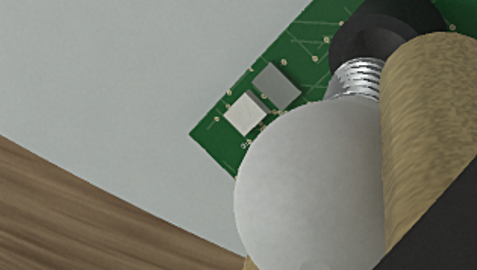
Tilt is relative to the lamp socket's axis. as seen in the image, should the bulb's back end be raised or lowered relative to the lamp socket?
it should be raised.
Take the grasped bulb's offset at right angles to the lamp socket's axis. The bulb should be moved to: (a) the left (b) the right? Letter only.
a
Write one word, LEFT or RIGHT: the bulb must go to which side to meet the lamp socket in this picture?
LEFT
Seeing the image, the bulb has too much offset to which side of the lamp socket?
The right
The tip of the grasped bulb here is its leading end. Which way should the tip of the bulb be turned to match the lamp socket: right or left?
Right
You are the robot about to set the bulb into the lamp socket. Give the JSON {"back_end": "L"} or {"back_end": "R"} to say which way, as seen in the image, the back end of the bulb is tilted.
{"back_end": "R"}
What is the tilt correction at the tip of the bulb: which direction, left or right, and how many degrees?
Right, 9°
